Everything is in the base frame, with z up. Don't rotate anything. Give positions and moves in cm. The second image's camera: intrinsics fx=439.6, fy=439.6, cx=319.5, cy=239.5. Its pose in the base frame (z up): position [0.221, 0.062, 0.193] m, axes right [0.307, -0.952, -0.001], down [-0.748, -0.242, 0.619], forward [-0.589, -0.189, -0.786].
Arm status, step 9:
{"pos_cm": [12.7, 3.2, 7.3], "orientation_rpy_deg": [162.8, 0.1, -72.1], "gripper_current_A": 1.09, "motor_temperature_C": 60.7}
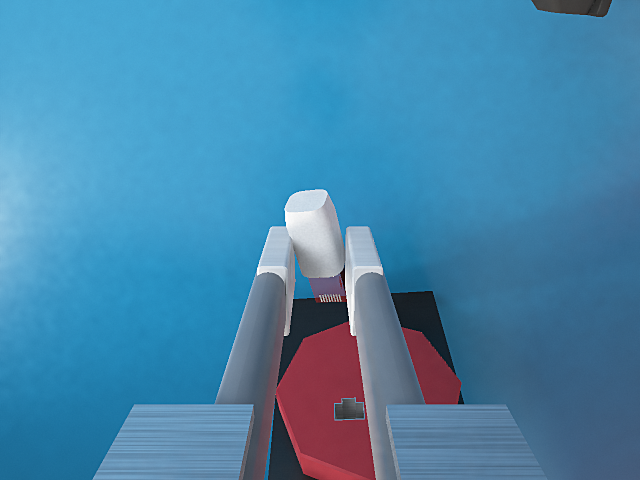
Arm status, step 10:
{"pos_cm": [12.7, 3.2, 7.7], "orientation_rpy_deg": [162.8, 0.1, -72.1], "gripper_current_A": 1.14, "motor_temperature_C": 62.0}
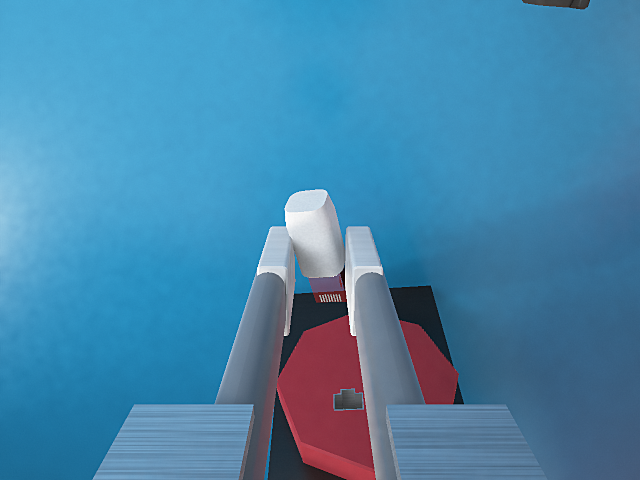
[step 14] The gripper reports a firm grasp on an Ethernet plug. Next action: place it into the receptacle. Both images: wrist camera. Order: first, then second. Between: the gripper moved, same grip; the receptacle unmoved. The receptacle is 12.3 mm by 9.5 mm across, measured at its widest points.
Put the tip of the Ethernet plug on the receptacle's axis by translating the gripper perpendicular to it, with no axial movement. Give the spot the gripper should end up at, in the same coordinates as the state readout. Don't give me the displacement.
[12.8, 3.0, 8.1]
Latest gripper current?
1.14 A
